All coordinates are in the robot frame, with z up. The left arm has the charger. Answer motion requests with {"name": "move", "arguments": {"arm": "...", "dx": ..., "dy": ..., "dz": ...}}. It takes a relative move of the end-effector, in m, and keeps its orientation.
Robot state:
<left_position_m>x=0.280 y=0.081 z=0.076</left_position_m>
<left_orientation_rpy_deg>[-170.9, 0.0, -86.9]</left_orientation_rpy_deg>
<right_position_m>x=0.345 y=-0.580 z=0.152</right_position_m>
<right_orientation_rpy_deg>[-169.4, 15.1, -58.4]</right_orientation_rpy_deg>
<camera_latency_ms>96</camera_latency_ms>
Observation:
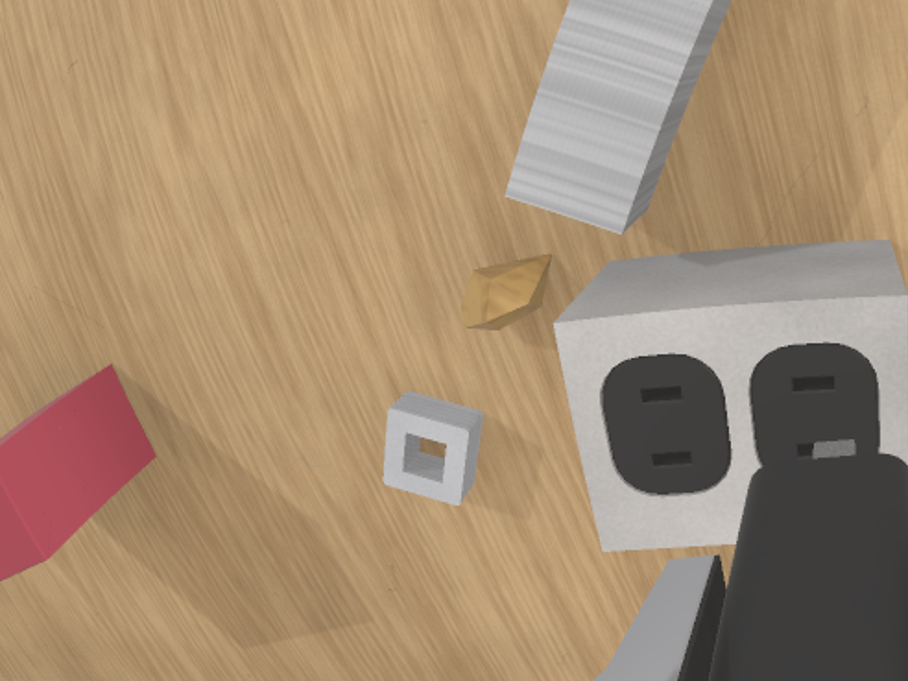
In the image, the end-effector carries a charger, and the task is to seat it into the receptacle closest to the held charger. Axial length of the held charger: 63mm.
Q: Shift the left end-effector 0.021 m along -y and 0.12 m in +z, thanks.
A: {"name": "move", "arguments": {"arm": "left", "dx": 0.000, "dy": -0.021, "dz": 0.120}}
